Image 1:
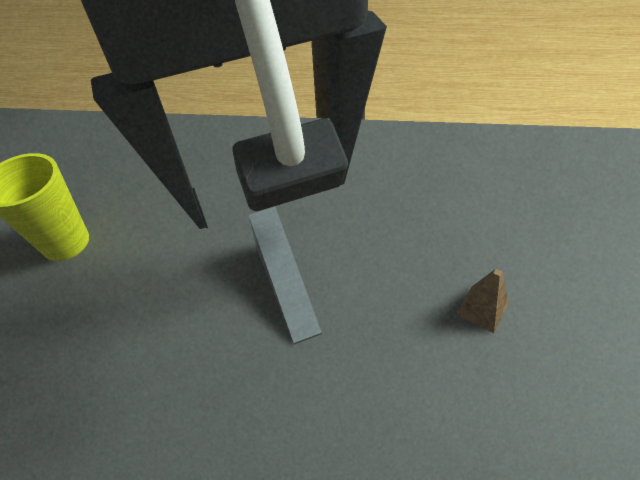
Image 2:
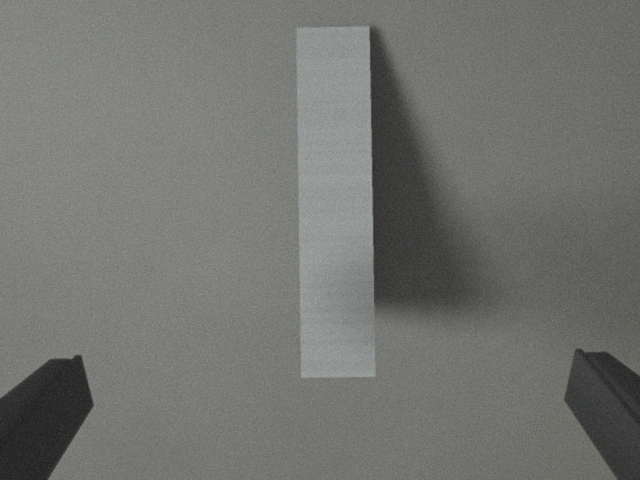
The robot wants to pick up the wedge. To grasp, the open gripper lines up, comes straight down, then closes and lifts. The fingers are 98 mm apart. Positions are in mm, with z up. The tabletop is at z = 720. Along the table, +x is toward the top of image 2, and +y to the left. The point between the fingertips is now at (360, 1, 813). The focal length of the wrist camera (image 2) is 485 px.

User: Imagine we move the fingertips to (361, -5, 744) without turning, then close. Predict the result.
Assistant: It's held firmly, and lifts cleanly.

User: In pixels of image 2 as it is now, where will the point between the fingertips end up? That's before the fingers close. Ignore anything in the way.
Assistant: (344, 244)

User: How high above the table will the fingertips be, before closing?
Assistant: 24 mm

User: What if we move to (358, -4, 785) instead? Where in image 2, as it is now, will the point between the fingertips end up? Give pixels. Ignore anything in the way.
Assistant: (345, 316)
